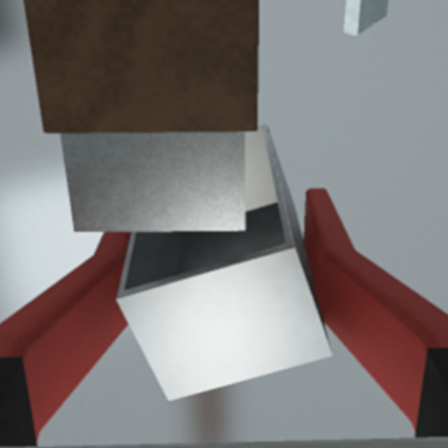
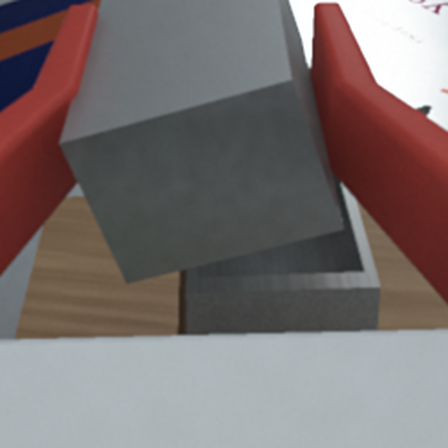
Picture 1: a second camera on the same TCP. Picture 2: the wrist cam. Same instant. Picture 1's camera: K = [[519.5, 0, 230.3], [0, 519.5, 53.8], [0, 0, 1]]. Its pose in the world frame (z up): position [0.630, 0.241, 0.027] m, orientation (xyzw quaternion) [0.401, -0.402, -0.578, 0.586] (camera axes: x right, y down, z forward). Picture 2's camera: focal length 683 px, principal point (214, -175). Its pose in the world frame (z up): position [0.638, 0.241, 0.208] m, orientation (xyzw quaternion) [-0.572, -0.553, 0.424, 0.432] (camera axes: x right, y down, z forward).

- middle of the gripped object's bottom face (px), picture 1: (205, 194)
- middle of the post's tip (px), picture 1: (171, 162)
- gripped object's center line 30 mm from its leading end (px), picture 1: (241, 283)
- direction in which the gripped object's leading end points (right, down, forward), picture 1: [-0.31, -0.89, -0.32]
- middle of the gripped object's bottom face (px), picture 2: (230, 140)
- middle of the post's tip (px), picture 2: (268, 180)
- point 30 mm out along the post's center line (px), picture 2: (270, 56)
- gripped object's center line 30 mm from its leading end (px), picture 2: (183, 21)
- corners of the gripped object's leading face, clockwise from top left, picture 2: (153, 80), (303, 38), (344, 230), (127, 285)
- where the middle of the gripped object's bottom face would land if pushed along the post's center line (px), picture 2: (230, 180)
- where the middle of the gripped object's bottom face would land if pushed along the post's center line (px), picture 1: (204, 161)
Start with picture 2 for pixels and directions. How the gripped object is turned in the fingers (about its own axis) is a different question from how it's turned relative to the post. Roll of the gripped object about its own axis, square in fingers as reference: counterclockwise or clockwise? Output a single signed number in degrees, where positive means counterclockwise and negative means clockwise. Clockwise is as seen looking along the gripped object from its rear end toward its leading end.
-1
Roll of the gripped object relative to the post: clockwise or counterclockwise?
clockwise
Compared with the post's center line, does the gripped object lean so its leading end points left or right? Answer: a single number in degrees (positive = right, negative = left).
+18
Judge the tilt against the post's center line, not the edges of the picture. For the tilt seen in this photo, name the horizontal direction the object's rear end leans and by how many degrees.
Left, 18°
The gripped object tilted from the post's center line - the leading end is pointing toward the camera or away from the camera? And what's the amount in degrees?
away, 3°
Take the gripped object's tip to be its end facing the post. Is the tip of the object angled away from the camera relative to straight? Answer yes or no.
yes
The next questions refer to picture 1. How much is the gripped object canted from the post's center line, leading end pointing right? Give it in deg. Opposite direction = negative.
-18
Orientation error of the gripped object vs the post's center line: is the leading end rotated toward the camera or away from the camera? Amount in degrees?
away, 3°
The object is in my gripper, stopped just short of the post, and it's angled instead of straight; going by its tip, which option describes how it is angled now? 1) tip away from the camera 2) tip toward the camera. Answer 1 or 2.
1
